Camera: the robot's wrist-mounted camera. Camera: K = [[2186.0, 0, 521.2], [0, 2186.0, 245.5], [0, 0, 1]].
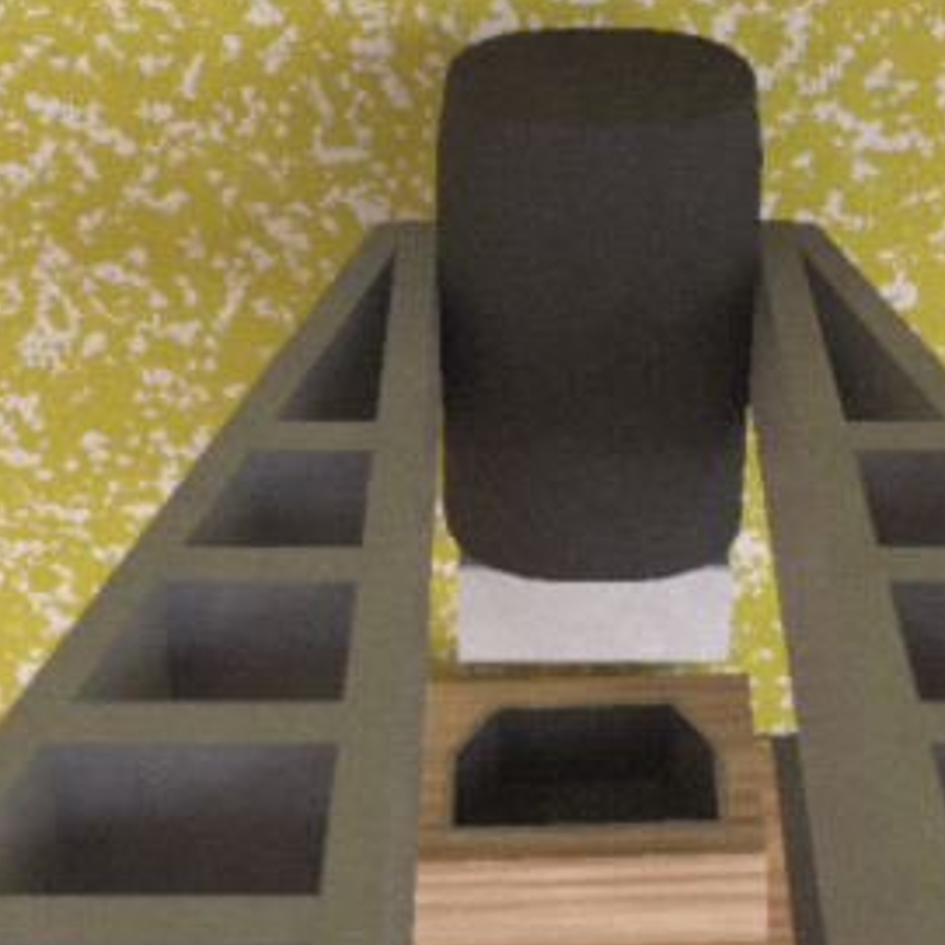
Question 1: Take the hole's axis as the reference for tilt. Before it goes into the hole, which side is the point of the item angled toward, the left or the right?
It's angled toward the left.

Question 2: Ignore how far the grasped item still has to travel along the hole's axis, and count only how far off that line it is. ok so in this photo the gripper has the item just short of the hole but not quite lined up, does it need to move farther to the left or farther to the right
farther to the left

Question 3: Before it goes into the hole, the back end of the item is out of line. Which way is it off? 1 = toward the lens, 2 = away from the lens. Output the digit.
2

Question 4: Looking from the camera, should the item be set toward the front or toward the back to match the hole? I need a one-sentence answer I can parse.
It should be set toward the front.

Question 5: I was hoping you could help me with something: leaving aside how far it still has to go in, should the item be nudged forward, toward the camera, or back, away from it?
forward
